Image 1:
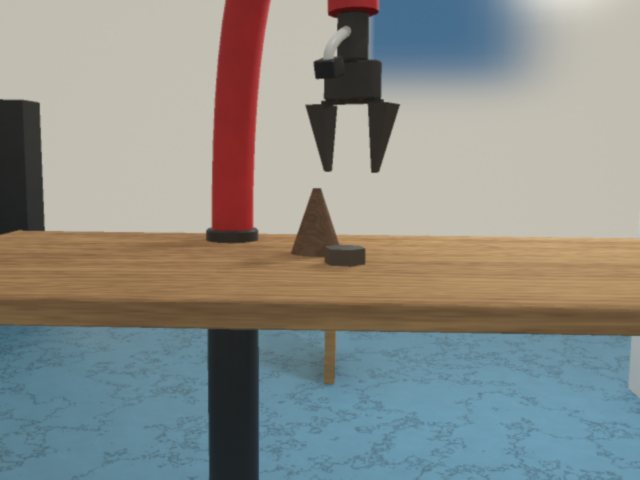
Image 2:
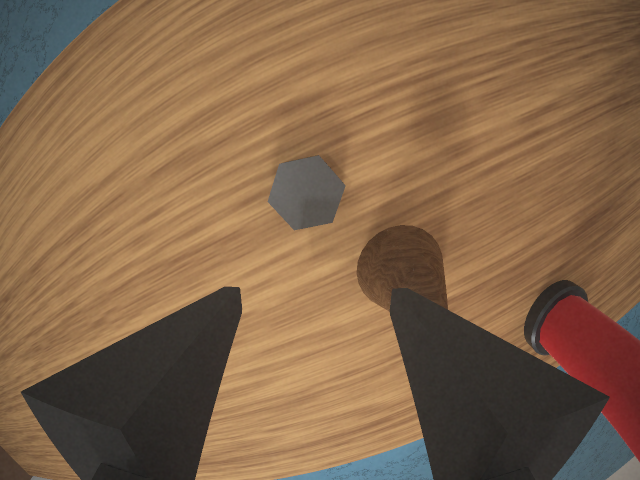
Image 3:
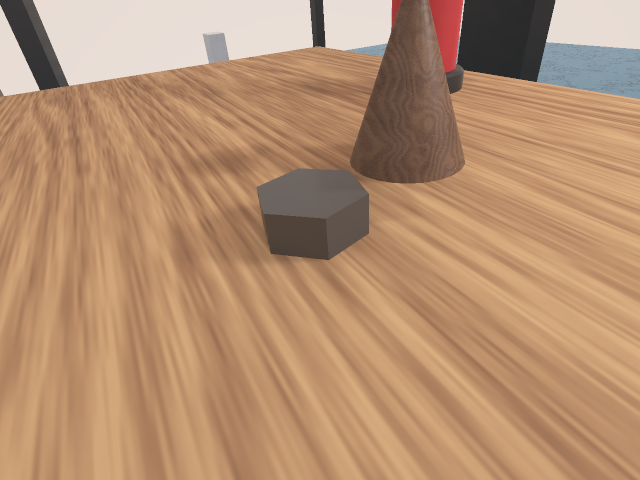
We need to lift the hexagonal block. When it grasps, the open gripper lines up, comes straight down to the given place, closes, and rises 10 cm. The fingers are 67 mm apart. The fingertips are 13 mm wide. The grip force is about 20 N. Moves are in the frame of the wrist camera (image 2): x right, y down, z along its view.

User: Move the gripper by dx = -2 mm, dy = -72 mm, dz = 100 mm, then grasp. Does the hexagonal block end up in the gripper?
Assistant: Yes

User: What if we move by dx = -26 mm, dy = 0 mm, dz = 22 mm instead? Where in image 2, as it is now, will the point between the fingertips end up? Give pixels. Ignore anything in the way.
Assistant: (266, 291)

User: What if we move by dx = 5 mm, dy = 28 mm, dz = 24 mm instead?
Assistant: (325, 342)

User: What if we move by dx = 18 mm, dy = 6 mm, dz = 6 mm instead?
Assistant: (354, 310)

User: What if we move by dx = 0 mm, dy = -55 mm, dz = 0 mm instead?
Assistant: (315, 174)
